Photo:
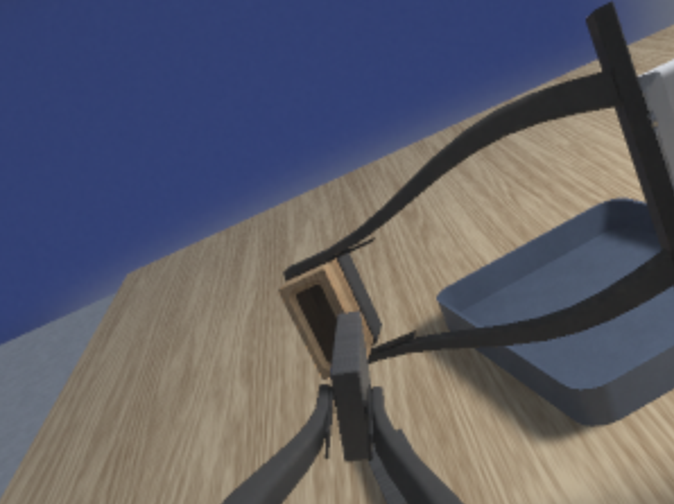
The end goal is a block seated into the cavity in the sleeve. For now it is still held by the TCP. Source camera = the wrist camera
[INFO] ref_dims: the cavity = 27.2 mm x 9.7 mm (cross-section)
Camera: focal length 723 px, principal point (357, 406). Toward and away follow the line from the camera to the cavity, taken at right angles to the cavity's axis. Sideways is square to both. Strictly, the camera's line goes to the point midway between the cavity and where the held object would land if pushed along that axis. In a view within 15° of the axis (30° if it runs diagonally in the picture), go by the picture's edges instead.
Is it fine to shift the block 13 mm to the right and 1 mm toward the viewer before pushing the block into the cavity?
No. That move goes the wrong way. Swing the block's rear end 5° to the left, pivoting on its leading end. Twist it 17° anticlockwise, as seen from its rear end. Shift the block 13 mm to the left and 1 mm toward the viewer. Then slide it straight in.

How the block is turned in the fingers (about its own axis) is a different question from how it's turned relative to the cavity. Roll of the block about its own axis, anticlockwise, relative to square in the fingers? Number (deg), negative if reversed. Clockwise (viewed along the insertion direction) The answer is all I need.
11

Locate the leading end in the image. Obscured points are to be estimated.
(354, 347)

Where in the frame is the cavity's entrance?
(323, 325)

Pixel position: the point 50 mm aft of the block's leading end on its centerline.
(352, 398)

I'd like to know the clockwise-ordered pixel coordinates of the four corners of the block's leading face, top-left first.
(339, 314), (358, 312), (369, 379), (350, 382)

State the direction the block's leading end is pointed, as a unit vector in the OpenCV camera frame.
[0.00, -0.35, 0.94]

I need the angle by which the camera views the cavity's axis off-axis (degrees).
16°

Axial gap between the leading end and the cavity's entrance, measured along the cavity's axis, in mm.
Hard to tell at this size: about 0 to 14 mm. A closer look would settle it.

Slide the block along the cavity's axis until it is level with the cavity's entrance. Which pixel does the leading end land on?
(355, 345)

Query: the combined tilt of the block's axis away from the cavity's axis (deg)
5°
